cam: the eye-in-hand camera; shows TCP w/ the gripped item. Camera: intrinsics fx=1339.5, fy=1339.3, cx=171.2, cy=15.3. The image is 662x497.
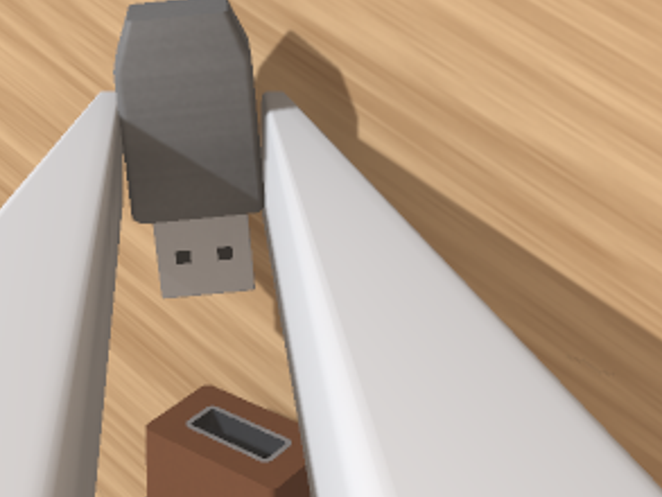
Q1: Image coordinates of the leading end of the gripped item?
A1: [208, 287]
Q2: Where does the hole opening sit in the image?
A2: [238, 433]
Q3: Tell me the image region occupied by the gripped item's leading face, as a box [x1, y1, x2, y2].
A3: [161, 274, 255, 300]
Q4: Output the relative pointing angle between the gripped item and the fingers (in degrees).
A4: 88
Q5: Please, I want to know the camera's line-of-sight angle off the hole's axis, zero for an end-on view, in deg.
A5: 56
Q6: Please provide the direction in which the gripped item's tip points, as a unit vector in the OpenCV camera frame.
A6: [0.11, 0.95, 0.28]
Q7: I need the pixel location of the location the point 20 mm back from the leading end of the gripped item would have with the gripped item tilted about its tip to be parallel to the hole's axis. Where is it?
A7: [208, 142]
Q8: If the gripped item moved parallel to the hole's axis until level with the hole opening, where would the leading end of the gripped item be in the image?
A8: [208, 408]
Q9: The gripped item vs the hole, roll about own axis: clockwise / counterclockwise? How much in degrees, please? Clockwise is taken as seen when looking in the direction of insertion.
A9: 40 deg counterclockwise
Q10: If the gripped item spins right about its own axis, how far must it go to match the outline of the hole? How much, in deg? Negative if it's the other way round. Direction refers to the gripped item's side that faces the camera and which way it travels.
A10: -40
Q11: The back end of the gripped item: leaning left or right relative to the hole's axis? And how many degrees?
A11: 6 deg left
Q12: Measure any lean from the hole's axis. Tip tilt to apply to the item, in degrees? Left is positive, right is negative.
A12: +6°
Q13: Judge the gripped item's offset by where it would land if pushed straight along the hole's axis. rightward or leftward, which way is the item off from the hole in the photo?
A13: leftward
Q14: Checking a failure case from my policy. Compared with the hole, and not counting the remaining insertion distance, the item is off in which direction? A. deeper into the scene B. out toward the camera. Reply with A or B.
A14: A
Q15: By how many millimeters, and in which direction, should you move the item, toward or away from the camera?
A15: 5.7 mm toward the camera
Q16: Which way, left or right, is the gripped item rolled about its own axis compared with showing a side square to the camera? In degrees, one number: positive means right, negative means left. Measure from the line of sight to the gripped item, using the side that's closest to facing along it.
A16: -2
